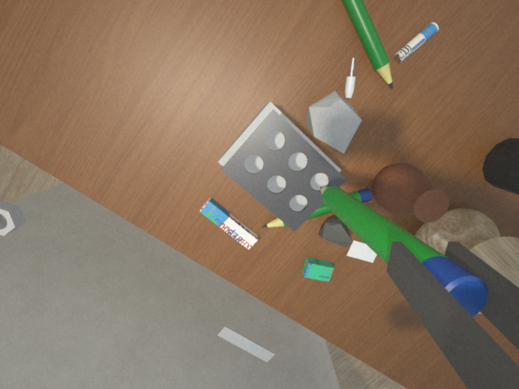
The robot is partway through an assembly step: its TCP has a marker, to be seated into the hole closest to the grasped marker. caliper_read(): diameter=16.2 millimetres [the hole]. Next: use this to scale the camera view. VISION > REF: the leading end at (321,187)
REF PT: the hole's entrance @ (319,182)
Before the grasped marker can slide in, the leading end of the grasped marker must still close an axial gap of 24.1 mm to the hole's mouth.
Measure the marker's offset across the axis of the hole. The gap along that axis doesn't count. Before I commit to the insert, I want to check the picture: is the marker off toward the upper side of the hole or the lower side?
It's off toward the upper side in the picture.

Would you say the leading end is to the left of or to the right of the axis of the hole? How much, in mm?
left, 5.0 mm

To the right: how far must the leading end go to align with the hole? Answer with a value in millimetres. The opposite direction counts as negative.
5.0

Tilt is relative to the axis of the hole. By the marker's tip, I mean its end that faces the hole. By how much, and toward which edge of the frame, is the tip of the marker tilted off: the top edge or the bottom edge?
3° toward the bottom edge
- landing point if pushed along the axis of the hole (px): (314,179)
